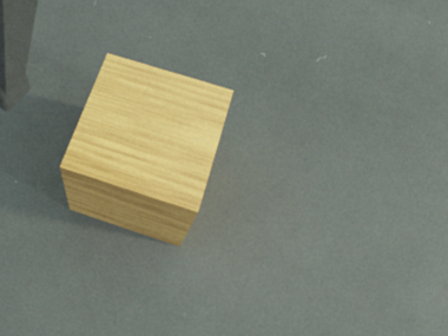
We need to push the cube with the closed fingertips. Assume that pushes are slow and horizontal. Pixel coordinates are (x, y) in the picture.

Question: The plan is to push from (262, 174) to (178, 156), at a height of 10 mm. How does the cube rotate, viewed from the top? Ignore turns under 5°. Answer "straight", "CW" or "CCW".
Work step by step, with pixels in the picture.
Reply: In the picture, it goes mostly left.
The center of mass is at (145, 154). Projected to the push's height, it's at (143, 167).
The push's line passes above the center of mass.
Pushing left, above the center of mass, turns it counterclockwise.
Answer: CCW
